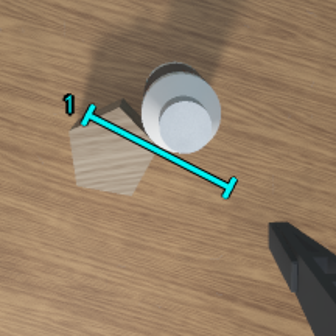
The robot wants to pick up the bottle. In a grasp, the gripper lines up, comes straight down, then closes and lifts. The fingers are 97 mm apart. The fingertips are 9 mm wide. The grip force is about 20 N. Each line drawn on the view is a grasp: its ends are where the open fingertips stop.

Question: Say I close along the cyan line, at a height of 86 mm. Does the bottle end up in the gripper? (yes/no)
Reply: no
